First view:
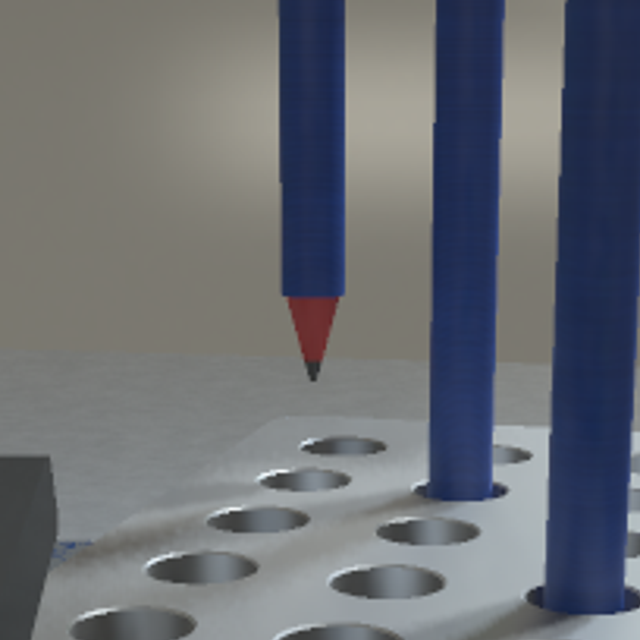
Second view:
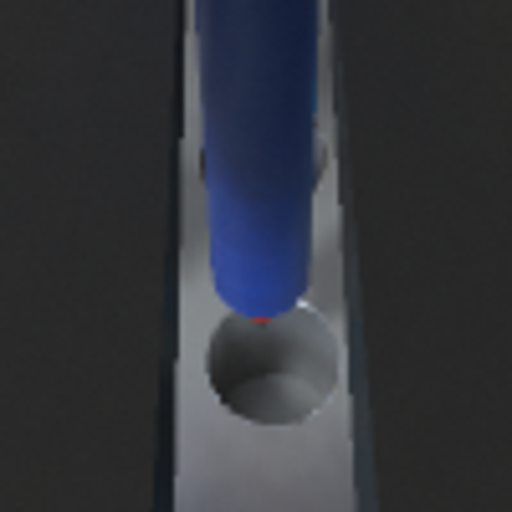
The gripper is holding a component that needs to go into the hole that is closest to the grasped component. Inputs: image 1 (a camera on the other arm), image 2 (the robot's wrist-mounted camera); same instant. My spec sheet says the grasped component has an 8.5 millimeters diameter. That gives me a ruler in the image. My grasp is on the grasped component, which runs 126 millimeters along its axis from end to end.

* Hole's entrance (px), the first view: (304, 479)
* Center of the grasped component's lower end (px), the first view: (313, 381)
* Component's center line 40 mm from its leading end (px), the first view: (312, 71)
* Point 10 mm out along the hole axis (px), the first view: (303, 407)
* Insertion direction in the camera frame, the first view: [0.00, 0.96, 0.29]
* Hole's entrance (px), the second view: (273, 360)
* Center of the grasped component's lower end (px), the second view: (261, 320)
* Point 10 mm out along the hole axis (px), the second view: (273, 322)
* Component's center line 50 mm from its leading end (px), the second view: (257, 66)
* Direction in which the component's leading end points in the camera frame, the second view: [0.03, 0.50, 0.86]
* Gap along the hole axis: 13.4 mm
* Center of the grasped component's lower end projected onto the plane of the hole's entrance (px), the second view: (262, 371)
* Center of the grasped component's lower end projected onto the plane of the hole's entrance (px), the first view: (313, 478)
